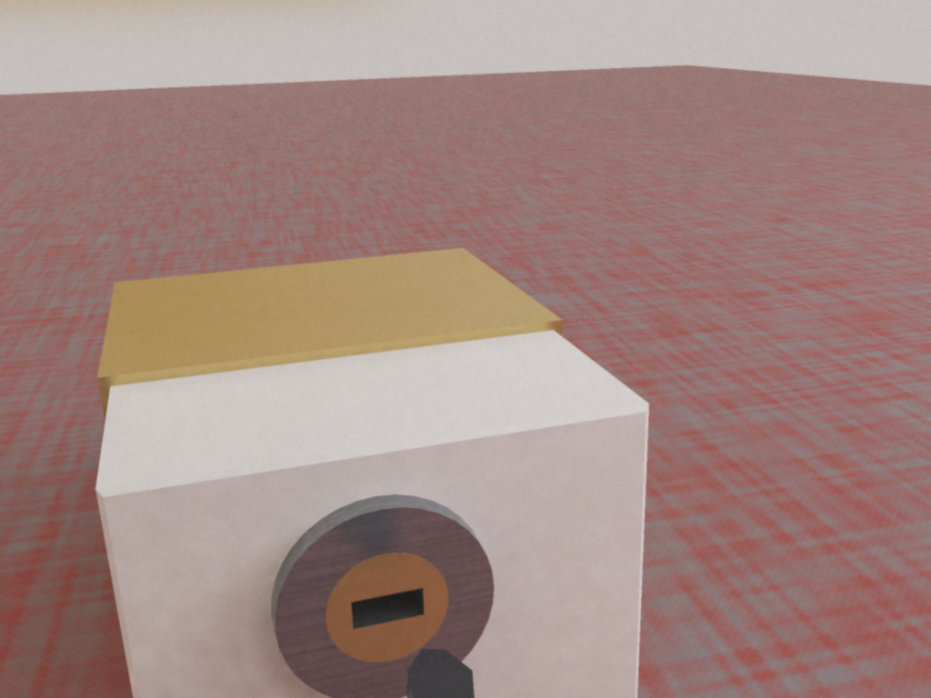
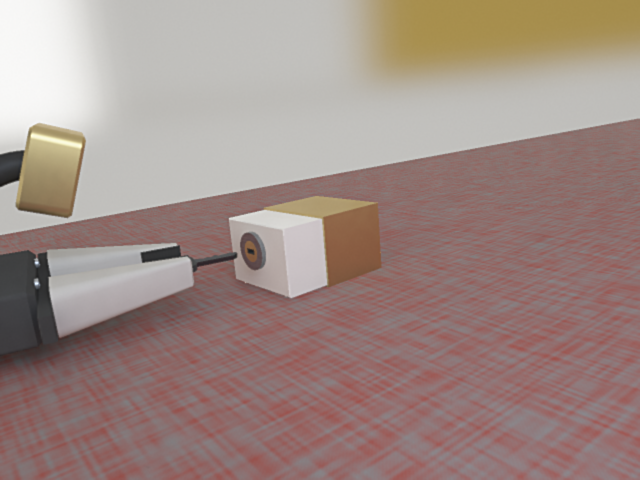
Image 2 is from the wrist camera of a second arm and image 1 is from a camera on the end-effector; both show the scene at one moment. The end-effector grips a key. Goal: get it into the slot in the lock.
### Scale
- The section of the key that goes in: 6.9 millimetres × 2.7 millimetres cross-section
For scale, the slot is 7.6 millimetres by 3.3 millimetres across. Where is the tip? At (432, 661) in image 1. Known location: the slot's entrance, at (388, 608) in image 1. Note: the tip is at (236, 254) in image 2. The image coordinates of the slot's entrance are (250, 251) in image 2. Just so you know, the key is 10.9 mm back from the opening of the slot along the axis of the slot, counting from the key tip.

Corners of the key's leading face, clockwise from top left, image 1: (422, 648), (444, 649), (443, 673), (421, 672)
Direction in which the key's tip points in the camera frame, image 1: [-0.05, -0.33, 0.94]
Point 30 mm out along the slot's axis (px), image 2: (206, 264)
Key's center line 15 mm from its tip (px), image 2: (211, 259)
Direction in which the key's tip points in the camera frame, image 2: [0.89, -0.18, 0.42]
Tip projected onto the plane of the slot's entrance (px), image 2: (252, 250)
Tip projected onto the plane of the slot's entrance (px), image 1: (405, 596)
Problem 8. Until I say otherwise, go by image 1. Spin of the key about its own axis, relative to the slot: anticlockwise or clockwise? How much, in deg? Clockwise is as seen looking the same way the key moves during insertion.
4° clockwise
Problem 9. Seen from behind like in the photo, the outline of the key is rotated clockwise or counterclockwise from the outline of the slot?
clockwise
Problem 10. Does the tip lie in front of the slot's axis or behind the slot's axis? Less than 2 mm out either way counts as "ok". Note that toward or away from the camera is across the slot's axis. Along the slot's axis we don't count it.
ok
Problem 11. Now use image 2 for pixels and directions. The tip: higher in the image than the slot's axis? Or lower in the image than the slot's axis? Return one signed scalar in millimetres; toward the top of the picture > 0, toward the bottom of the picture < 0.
+0.4
